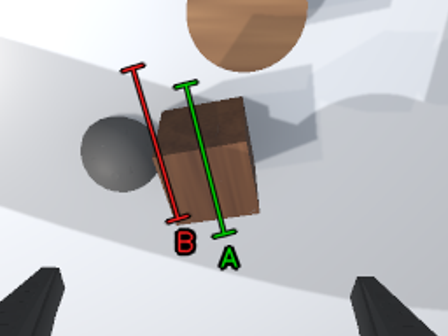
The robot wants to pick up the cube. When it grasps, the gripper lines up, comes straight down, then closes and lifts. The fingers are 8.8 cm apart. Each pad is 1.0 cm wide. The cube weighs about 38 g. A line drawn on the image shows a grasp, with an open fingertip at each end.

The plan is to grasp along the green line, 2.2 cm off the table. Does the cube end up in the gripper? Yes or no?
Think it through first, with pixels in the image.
Open fingertips: (185, 84) and (224, 234)
Way in: clear.
The fingers overlap it by 1.8 cm from their tips.
Width at the pads: 3.9 cm
Once gripped, the pads press on it head-on.
Weight: about 38 g
Center of mass: (209, 160), 0.2 cm horizontally from the middle of where it's gripped
The pads can hold that.
Answer: Yes
